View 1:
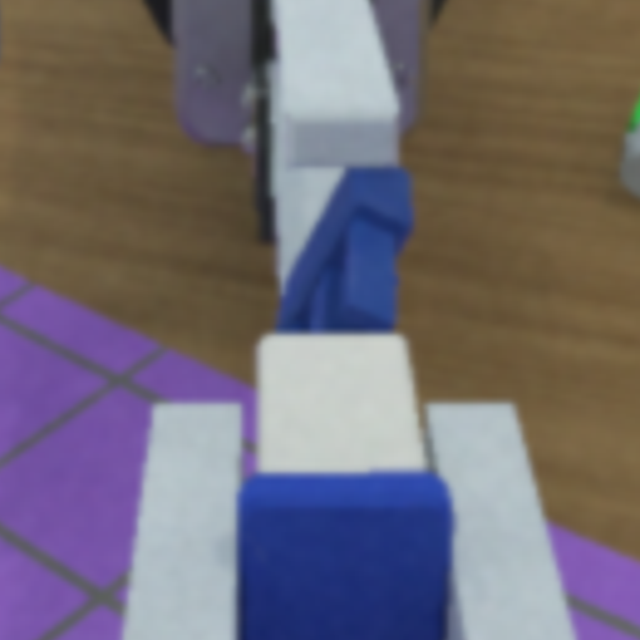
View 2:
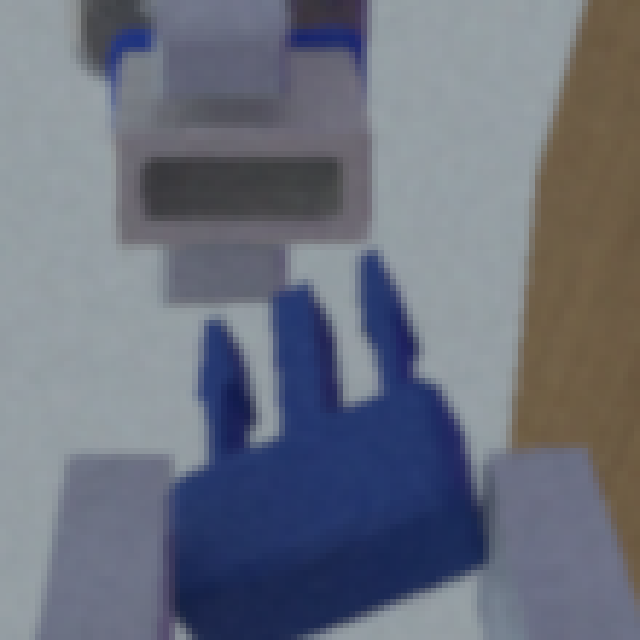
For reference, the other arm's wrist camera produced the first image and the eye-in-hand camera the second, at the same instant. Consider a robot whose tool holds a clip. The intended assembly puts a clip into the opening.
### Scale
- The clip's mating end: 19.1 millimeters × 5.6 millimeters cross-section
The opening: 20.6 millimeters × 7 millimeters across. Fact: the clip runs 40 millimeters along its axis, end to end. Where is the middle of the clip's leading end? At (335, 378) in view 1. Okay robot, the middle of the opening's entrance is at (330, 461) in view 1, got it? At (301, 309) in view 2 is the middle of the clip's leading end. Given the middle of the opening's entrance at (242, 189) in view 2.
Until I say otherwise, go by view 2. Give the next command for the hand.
Tilt the clip's tail end 4° toward the camera, pivoting on its tip. Turn it 26° clockwise, as seen from its tail end. Move the clip 4.8 mm left and 1.7 mm toward the camera. Then slide it straight in.
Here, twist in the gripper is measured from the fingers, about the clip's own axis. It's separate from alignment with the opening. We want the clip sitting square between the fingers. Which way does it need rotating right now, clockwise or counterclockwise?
It needs rotating clockwise, by 25°.
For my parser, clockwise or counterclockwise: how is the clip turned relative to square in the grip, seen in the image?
counterclockwise
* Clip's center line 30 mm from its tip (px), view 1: (344, 263)
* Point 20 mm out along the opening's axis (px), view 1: (324, 358)
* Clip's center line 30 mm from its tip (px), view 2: (323, 510)
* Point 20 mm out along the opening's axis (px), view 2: (246, 274)
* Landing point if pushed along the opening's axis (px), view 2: (290, 200)
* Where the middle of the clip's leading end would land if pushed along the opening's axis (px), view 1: (344, 505)
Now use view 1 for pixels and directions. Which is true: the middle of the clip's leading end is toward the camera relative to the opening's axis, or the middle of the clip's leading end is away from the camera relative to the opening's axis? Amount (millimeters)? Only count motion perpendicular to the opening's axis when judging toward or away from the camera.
Away, 5.0 mm
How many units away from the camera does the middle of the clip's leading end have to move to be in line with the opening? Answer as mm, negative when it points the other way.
-5.0
